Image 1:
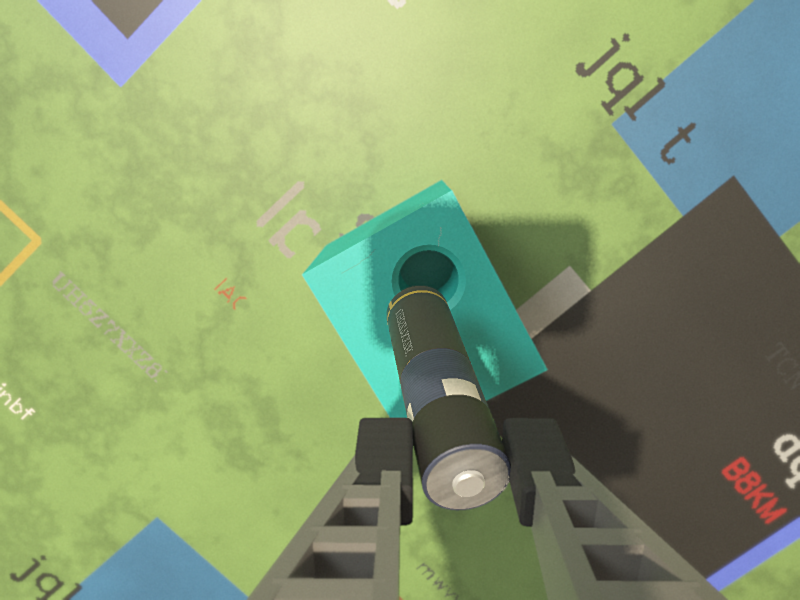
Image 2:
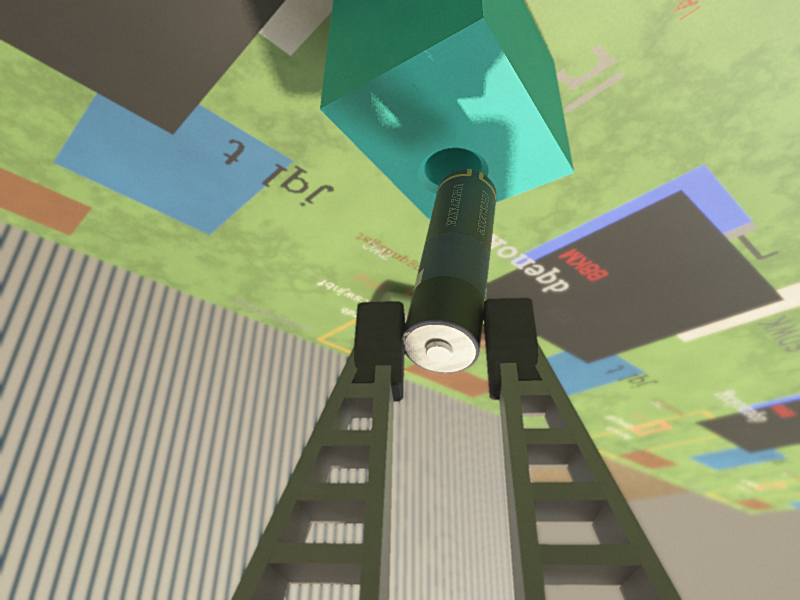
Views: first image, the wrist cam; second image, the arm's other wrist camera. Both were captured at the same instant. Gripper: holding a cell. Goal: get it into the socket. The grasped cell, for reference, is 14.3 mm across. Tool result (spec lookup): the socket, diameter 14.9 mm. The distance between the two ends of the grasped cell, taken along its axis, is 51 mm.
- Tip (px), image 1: (417, 312)
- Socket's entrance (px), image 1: (428, 281)
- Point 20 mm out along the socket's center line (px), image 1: (432, 302)
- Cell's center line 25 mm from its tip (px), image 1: (437, 380)
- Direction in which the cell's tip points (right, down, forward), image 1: [-0.13, -0.50, 0.85]
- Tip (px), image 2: (466, 194)
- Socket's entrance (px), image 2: (453, 173)
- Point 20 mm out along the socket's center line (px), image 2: (455, 235)
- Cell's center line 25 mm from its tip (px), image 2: (455, 260)
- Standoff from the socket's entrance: 11.2 mm
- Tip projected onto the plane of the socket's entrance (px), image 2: (464, 159)
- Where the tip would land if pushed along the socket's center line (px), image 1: (416, 299)
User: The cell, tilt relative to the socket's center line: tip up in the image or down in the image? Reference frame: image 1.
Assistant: Up
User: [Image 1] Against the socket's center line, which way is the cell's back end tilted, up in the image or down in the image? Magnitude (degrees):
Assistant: 15° down
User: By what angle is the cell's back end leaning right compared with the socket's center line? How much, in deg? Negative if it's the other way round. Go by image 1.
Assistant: 8
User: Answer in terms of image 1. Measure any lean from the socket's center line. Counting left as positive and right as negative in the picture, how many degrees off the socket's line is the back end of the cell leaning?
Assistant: -8°
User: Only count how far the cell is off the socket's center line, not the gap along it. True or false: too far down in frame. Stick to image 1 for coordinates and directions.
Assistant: True
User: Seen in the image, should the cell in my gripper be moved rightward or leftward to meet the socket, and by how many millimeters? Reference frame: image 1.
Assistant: Rightward, 2.9 mm
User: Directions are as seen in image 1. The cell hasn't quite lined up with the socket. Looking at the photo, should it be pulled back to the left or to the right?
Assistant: It should be pulled back to the right.
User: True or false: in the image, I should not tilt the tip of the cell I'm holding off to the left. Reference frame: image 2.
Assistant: False
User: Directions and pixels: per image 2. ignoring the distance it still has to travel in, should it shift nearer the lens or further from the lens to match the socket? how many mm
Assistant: further from the lens, 4.5 mm
